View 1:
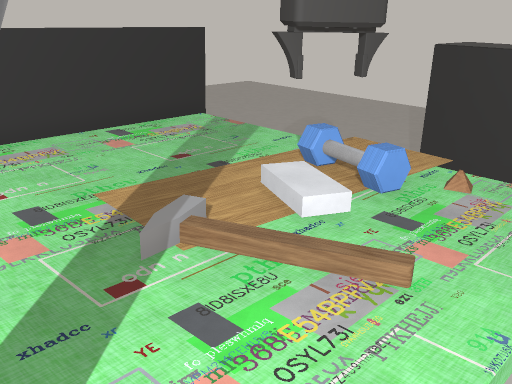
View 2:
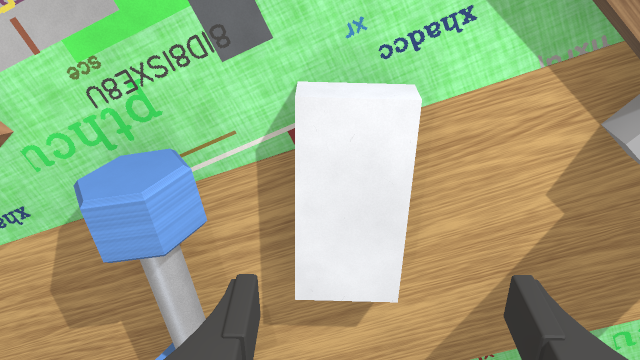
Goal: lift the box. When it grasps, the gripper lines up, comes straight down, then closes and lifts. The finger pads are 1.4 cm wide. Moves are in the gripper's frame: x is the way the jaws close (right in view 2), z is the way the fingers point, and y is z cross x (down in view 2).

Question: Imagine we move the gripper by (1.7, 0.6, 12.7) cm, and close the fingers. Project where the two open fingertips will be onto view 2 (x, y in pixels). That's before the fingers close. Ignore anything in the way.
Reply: (321, 142) and (463, 142)

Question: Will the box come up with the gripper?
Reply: No

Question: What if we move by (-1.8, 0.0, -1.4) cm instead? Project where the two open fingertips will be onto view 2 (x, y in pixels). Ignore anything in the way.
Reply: (189, 328) and (457, 329)
